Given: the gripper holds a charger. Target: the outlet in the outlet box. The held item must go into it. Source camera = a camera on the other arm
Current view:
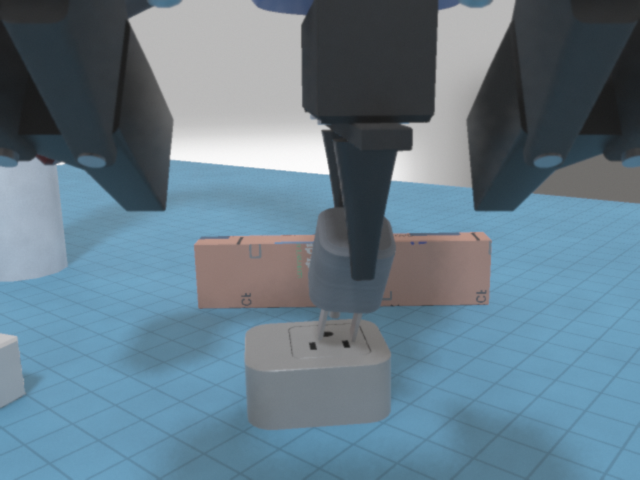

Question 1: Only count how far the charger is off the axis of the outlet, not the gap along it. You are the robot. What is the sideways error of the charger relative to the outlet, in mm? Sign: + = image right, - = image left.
+2.9 mm

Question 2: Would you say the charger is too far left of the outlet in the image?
No

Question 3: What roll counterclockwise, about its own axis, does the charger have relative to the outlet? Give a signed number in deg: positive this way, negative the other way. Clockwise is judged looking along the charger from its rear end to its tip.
-1

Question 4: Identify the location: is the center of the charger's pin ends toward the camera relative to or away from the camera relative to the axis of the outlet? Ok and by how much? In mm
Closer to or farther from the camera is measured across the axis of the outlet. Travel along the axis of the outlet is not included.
Away, 3.3 mm

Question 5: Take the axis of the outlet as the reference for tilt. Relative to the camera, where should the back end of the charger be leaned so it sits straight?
Away from the camera

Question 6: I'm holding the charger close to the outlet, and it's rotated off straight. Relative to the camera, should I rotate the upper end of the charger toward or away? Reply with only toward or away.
away
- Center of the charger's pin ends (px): x=335, y=325
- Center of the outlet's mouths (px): x=327, y=339
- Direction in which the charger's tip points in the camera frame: [-0.14, 0.78, 0.61]
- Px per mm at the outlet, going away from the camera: 1.0
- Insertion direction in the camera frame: [0.02, 0.97, 0.24]
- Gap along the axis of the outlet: 4.4 mm
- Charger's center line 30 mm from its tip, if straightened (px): x=333, y=251
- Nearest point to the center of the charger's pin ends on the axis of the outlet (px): x=327, y=329
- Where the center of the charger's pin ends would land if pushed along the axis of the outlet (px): x=335, y=336
